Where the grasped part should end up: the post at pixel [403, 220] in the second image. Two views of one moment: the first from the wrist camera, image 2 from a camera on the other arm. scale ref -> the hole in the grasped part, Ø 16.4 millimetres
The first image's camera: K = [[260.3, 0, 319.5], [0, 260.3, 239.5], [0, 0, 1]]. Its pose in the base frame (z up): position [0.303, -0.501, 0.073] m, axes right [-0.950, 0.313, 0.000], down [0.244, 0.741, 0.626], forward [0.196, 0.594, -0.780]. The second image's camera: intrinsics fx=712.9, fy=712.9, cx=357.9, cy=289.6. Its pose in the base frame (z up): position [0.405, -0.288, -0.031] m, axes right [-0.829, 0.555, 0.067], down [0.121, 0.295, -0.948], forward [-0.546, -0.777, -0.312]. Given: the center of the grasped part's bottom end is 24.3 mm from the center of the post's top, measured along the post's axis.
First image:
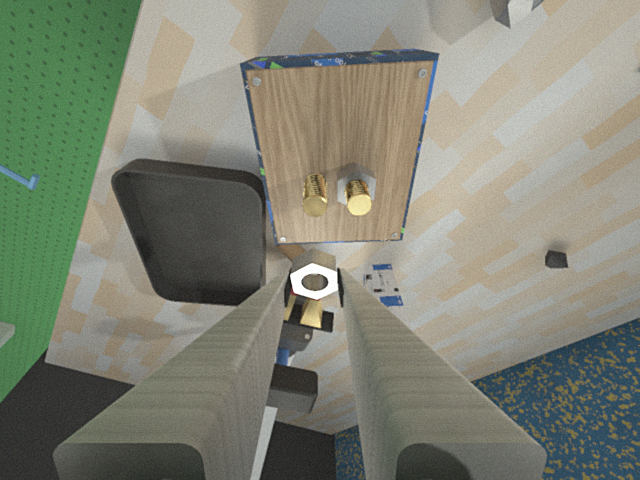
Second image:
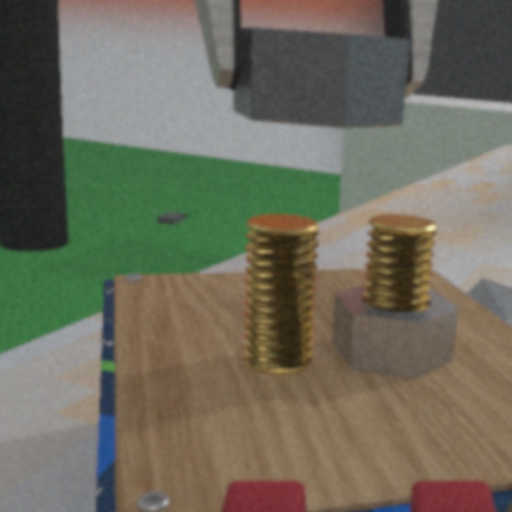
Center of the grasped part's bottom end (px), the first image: (315, 265)
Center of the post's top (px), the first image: (359, 205)
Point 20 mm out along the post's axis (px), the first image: (363, 224)
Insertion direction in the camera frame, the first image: [0.00, -0.63, 0.78]
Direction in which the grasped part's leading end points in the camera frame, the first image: [0.00, -0.63, 0.78]
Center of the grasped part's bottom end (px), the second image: (316, 118)
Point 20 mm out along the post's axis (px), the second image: (410, 131)
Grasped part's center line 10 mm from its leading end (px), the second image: (319, 57)
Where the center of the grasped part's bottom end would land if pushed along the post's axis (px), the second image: (309, 256)
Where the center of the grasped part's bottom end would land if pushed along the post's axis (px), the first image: (315, 241)
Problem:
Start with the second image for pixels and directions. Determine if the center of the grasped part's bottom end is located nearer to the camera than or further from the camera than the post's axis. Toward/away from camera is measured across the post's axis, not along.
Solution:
Nearer
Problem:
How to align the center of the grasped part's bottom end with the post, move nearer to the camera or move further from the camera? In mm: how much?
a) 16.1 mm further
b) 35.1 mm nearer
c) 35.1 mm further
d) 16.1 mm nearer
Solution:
c
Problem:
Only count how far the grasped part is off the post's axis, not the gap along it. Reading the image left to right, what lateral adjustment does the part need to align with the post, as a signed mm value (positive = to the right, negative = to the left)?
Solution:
+18.2 mm
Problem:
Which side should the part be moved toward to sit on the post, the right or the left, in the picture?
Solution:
right
